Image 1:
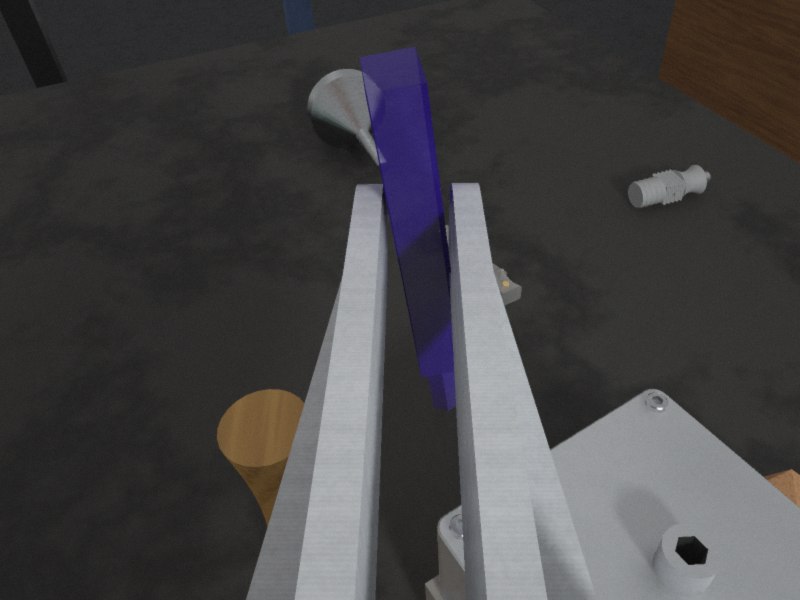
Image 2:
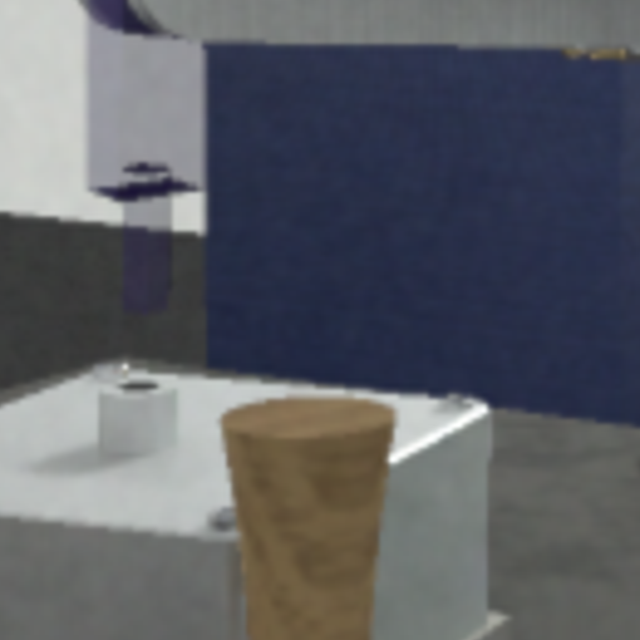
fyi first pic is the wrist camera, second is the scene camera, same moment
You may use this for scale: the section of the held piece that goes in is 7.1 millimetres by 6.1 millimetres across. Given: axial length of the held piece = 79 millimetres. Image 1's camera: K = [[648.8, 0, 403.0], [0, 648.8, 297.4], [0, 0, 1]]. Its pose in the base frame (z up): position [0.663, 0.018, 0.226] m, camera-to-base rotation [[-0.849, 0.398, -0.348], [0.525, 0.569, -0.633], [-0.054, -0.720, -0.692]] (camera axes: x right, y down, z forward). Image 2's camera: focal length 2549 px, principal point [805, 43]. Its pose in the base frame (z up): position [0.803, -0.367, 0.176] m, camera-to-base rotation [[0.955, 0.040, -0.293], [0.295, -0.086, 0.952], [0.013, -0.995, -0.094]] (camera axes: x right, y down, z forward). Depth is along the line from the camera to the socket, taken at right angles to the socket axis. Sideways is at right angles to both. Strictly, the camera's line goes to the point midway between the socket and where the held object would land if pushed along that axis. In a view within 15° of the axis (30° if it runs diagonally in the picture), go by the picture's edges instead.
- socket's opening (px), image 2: [138, 386]
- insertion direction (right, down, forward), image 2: [-0.01, 1.00, 0.09]

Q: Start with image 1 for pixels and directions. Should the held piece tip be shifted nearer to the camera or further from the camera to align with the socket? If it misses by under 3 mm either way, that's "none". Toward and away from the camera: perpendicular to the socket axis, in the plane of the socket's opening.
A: nearer

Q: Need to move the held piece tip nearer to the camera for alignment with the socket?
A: yes
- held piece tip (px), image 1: [445, 399]
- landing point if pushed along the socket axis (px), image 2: [147, 480]
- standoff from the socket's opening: 24.8 mm
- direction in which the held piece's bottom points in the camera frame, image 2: [-0.06, 0.98, 0.18]
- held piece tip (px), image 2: [145, 307]

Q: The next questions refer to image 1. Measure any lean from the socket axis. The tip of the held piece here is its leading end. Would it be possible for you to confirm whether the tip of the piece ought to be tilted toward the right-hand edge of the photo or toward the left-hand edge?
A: It ought to be tilted toward the left-hand edge.

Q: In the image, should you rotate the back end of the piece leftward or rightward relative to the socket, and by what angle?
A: Rightward, 5°
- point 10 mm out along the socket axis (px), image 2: [137, 326]
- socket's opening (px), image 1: [691, 550]
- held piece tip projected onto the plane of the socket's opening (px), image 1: [446, 458]
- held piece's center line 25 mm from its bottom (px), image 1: [433, 322]
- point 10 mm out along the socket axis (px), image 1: [703, 529]

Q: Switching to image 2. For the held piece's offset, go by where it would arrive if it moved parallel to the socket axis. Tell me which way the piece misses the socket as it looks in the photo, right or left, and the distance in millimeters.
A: Right, 1.1 millimeters

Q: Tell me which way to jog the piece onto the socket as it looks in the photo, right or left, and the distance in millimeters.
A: Left, 1.1 millimeters
